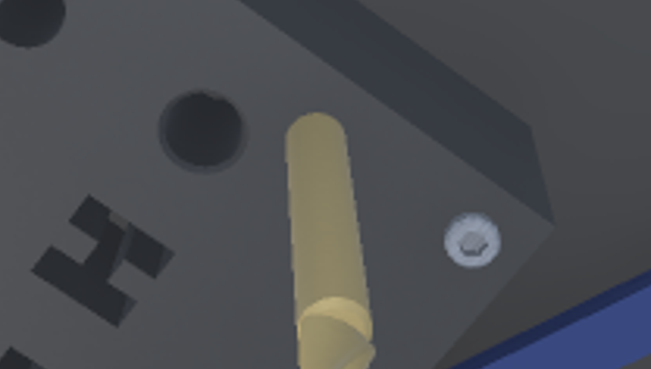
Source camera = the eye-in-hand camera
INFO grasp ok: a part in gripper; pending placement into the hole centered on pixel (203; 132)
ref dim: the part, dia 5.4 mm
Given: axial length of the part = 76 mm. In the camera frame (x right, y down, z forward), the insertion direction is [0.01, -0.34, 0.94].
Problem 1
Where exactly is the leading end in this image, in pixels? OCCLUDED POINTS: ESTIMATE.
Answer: (315, 138)
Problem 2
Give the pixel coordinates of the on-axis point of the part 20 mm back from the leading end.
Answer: (325, 240)
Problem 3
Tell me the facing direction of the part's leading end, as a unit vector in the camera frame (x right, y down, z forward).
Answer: [-0.07, -0.39, 0.92]
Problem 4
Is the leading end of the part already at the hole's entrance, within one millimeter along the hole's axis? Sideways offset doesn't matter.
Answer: yes
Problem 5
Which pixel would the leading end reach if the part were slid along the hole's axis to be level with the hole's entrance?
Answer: (315, 136)
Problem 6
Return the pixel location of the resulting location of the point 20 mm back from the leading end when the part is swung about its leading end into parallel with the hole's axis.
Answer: (306, 229)
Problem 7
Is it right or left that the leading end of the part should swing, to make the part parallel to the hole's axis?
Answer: right
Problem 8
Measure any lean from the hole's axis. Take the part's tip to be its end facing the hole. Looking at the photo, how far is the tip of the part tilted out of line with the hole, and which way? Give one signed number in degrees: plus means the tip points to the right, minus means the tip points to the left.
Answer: -4.9°
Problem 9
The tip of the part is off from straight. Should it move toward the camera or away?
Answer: away
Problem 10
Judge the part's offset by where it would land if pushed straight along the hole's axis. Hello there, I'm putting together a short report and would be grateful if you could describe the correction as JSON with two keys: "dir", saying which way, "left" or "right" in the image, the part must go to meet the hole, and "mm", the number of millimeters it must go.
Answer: {"dir": "left", "mm": 10.0}
